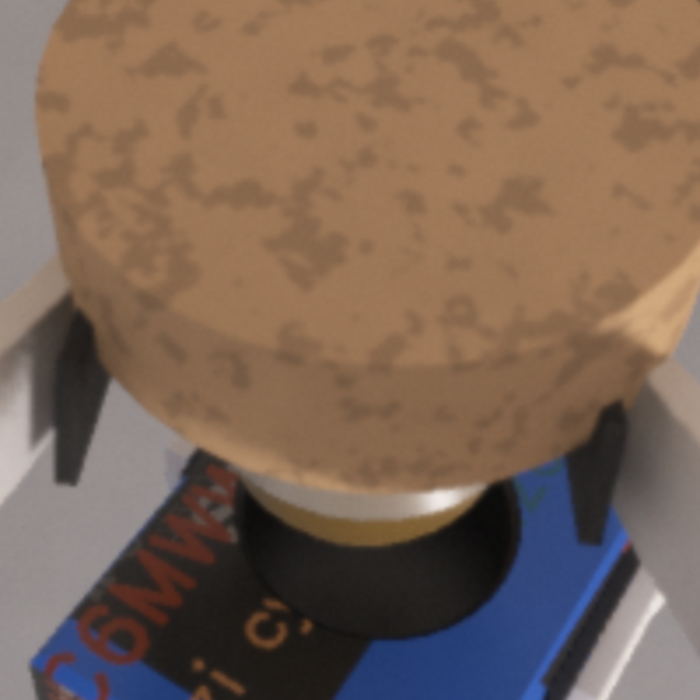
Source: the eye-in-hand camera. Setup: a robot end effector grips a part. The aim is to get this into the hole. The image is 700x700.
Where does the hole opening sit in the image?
(377, 508)
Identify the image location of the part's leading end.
(362, 441)
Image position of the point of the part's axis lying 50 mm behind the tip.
(383, 101)
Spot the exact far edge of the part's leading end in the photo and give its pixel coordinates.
(374, 347)
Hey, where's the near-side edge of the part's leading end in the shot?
(348, 544)
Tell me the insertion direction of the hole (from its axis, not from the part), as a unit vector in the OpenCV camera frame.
[-0.01, 0.67, 0.75]
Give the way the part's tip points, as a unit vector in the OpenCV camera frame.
[0.02, 0.64, 0.77]
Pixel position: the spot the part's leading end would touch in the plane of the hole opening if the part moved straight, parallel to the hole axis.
(354, 505)
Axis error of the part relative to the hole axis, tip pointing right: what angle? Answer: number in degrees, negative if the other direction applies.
1
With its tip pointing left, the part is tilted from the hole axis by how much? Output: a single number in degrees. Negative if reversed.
-1
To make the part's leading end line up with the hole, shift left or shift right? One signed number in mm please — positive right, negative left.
2.5
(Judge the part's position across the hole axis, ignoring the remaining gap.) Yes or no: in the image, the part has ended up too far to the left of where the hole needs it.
Yes
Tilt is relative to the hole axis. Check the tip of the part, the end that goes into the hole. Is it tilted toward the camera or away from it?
Away from it
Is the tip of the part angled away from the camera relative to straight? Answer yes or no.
yes
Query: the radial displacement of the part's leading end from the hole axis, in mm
2.5 mm
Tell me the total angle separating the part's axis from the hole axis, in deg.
3 degrees
